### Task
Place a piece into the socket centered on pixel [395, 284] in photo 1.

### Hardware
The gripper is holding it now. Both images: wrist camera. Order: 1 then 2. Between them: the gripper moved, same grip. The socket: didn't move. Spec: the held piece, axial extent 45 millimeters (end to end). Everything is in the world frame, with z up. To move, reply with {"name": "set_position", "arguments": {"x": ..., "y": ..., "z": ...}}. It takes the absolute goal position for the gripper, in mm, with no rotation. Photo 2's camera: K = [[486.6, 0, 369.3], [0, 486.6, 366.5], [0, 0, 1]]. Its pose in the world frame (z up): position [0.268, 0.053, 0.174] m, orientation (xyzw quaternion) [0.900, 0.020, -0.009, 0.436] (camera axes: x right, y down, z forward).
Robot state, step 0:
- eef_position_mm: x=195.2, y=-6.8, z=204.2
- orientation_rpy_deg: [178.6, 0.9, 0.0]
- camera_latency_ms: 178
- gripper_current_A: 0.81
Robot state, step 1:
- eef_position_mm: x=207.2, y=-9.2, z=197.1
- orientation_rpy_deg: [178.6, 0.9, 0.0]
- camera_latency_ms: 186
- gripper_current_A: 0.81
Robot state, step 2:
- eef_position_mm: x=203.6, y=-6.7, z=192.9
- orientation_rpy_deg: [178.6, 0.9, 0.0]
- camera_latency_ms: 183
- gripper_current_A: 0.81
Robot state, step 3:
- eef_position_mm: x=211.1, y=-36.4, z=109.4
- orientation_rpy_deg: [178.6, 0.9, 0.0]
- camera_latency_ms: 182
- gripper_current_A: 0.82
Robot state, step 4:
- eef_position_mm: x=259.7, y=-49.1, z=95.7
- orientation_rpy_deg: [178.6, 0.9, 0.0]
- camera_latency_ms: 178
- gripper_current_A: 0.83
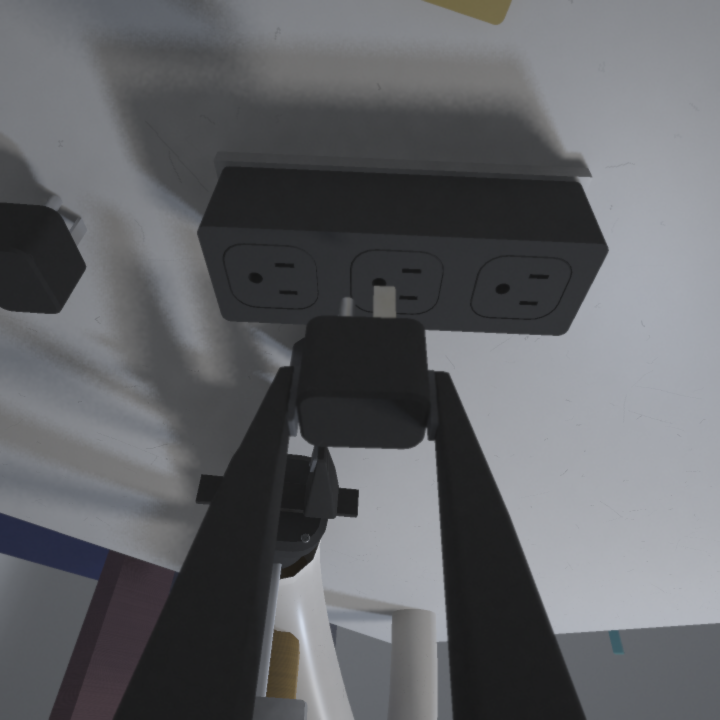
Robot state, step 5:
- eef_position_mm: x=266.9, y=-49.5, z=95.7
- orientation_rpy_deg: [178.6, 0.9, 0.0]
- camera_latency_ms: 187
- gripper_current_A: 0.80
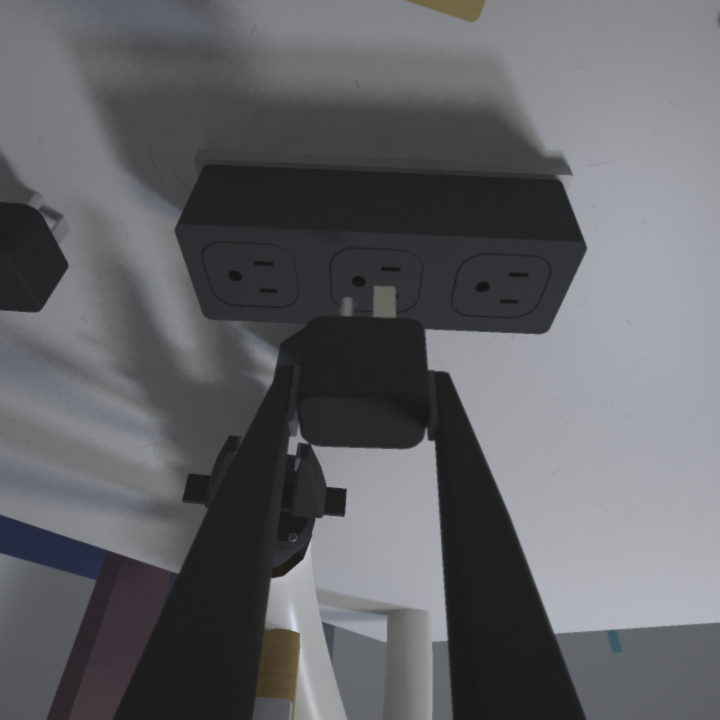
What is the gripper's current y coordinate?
-49.5 mm
